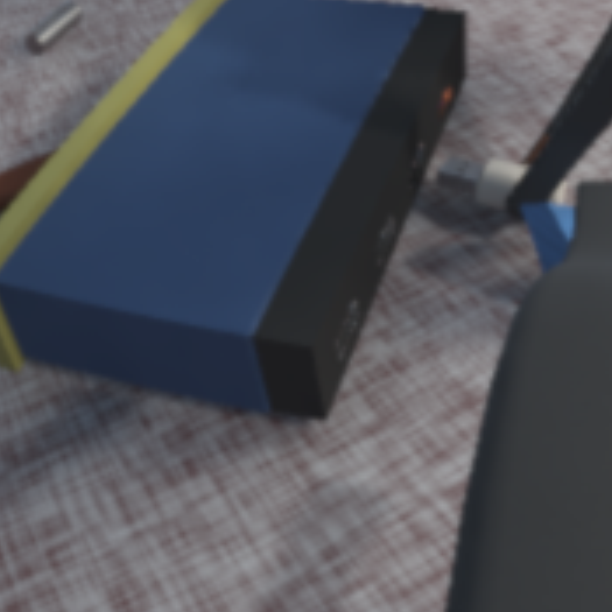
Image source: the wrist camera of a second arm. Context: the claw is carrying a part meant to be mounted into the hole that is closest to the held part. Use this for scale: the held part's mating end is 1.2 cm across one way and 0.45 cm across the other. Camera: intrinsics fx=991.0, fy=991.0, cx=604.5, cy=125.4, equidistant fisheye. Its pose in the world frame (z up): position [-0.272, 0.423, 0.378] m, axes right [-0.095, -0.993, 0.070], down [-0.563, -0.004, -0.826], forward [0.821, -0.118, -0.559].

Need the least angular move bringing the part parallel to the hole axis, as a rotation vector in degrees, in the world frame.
[-4, 1, 6]
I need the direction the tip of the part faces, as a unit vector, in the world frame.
[0.30, 0.95, 0.07]
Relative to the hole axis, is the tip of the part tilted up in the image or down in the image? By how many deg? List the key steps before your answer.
Tip at (442, 170)
30 mm back along its center line: (547, 196)
If it were straight, that would be at (550, 183)
The difference has a component of 12.9 px down in the image
At about 3.69 px/mm, that's 12.9 / 3.69 = 3.5 mm
Its rear end leans asin(3.5 / 30) = 7° that way, so its tip points up in the image
So: up, 7 degrees
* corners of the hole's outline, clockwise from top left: (422, 145), (422, 159), (411, 187), (410, 172)
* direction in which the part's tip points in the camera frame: [-0.97, -0.23, 0.09]
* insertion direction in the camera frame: [-0.99, -0.11, 0.05]
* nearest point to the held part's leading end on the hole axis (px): (439, 168)
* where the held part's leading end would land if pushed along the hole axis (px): (421, 167)
